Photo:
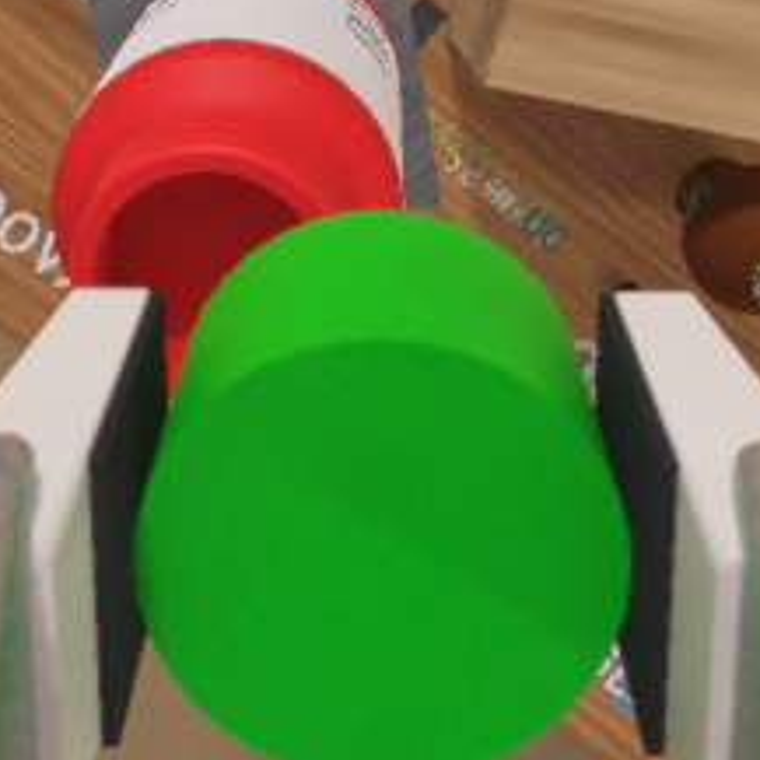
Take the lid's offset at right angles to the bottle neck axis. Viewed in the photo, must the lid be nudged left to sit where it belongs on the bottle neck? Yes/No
Yes

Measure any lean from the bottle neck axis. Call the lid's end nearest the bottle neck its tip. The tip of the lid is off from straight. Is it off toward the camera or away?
away

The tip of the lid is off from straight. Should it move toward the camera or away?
toward
